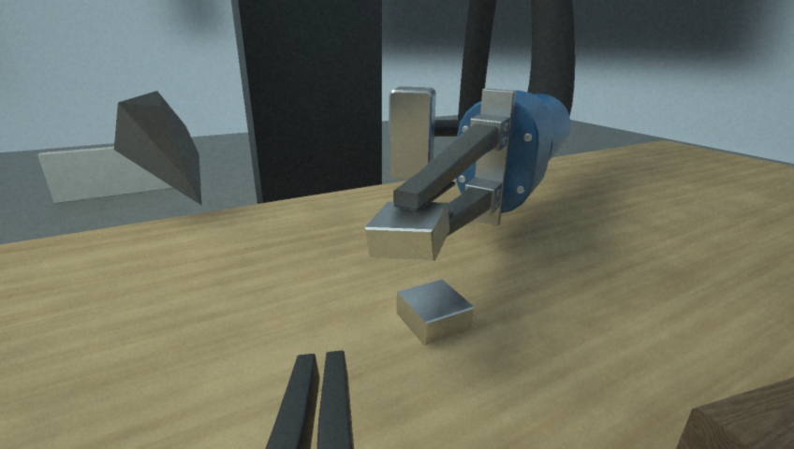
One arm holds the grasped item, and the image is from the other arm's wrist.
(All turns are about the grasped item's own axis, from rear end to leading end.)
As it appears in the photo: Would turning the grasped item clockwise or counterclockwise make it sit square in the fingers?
clockwise
